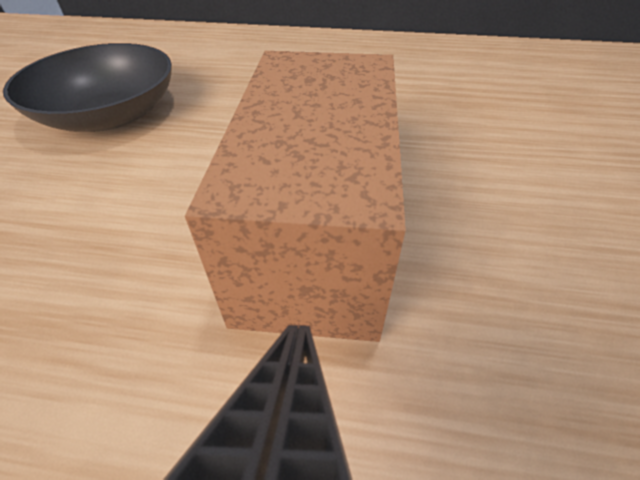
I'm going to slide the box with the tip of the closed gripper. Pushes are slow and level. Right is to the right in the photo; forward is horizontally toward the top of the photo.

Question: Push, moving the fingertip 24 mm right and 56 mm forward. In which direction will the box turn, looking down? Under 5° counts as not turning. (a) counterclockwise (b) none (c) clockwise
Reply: a

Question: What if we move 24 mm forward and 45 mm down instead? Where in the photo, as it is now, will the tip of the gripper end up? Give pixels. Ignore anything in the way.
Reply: (305, 336)

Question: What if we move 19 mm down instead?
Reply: (301, 361)

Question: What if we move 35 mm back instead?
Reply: (294, 456)

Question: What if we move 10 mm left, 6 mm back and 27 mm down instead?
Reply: (275, 385)

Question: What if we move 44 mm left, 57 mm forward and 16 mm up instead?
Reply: (192, 186)
